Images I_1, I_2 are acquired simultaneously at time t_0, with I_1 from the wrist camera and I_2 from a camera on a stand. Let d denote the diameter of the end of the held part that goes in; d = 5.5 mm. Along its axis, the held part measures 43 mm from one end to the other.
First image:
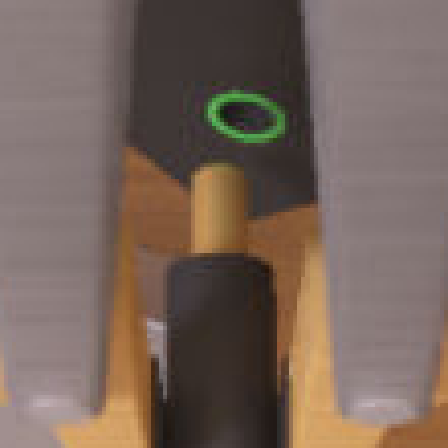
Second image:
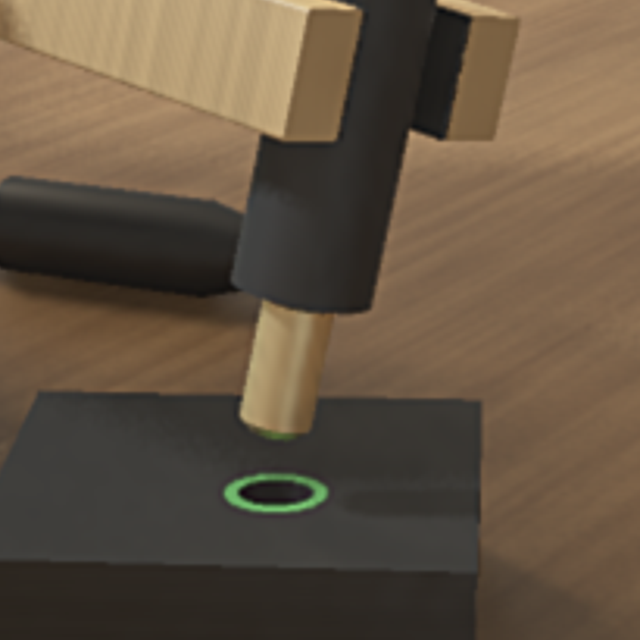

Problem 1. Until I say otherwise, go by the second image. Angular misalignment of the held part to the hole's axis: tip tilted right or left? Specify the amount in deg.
Left, 11°
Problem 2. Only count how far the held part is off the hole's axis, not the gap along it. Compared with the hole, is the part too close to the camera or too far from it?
Too close
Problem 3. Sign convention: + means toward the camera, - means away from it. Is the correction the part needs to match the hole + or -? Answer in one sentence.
The correction is -.
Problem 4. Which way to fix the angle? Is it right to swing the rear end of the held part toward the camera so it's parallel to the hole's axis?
Yes
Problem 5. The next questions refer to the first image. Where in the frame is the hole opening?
x=246, y=117
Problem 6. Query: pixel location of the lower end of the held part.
x=220, y=170
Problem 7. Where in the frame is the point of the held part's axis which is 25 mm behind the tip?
x=220, y=410
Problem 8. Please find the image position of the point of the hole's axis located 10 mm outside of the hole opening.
x=228, y=202
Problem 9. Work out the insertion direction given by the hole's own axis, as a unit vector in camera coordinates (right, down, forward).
[0.18, -0.92, 0.34]
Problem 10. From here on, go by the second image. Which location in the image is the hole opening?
x=275, y=493
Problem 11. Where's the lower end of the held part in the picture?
x=273, y=431
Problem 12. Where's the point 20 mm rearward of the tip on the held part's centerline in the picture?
x=325, y=175
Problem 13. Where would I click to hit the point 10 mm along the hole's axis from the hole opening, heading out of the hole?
x=275, y=370
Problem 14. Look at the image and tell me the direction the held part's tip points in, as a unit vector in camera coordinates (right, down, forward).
[-0.18, 0.93, 0.31]
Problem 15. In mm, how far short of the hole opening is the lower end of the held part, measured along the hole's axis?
5.8 mm
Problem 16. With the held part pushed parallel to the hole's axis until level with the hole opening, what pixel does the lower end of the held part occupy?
x=273, y=502
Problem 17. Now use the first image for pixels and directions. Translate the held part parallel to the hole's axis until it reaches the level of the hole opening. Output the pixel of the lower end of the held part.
x=230, y=122
